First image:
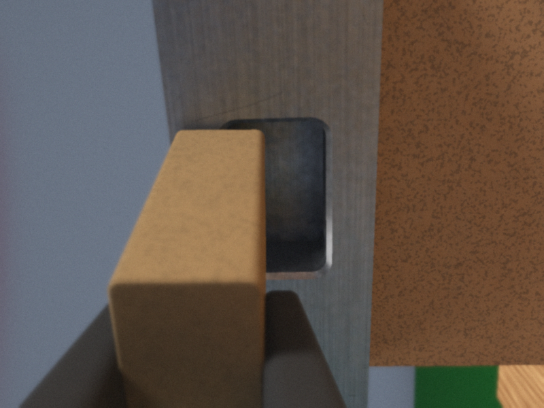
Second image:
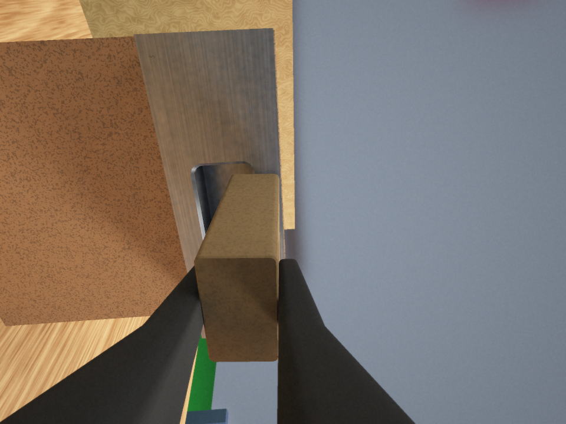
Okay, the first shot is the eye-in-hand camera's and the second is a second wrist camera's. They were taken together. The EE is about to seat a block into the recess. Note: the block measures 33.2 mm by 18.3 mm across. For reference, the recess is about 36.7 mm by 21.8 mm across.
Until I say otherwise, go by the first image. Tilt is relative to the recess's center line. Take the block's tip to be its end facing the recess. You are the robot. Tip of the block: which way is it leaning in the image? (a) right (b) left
b
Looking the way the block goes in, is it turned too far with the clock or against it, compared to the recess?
With it
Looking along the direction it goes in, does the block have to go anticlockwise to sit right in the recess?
Yes
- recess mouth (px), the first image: (276, 204)
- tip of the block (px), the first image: (223, 202)
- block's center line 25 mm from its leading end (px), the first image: (213, 264)
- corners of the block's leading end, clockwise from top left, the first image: (174, 129), (264, 129), (266, 267), (186, 268)
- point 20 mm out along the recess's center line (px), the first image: (273, 250)
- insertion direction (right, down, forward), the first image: [0.04, -0.43, 0.90]
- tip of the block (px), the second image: (256, 213)
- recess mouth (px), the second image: (227, 209)
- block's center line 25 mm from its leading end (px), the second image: (251, 246)
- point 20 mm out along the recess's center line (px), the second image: (221, 234)
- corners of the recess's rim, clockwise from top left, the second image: (192, 167), (250, 163), (258, 246), (207, 249)
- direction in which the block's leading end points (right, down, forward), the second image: [-0.01, -0.44, 0.90]
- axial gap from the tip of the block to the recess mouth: 1.8 mm
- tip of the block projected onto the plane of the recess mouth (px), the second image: (256, 211)
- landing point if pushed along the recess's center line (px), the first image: (224, 199)
